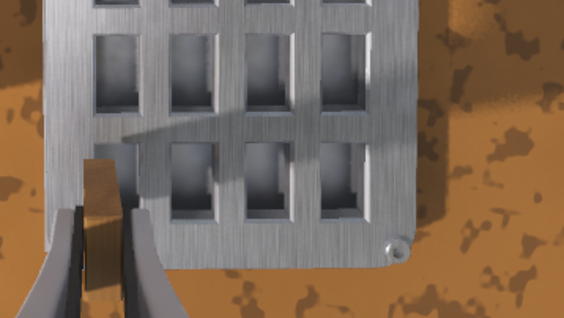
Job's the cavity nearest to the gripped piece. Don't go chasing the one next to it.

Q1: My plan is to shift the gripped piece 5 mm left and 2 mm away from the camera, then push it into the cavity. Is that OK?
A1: Not yet. That move goes the wrong way. Tilt the gripped piece's back end 2 deg left and 4 deg away from the camera, pivoting on its tip. Move the gripped piece 5 mm right and 2 mm away from the camera. Then push it straight in.
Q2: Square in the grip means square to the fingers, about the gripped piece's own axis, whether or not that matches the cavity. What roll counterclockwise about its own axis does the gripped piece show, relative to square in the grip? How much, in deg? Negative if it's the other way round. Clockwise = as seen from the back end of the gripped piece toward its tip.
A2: 0
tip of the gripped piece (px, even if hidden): (98, 192)
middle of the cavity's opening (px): (118, 183)
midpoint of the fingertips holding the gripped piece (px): (102, 230)
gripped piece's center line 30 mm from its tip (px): (103, 250)
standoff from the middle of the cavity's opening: 10 mm
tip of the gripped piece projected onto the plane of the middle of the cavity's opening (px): (98, 175)
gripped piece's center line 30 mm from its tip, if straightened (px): (97, 260)
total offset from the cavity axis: 6 mm
